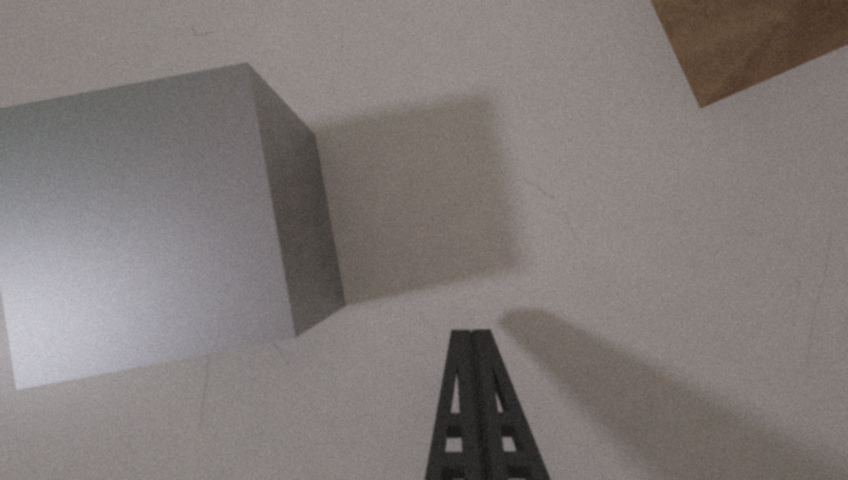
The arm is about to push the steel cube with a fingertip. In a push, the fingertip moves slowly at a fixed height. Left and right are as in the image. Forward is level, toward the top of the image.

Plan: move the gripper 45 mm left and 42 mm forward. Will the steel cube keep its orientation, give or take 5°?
No

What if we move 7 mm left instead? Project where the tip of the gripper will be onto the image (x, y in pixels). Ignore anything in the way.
(442, 334)

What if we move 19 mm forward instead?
(470, 256)

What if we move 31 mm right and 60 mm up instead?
(810, 433)
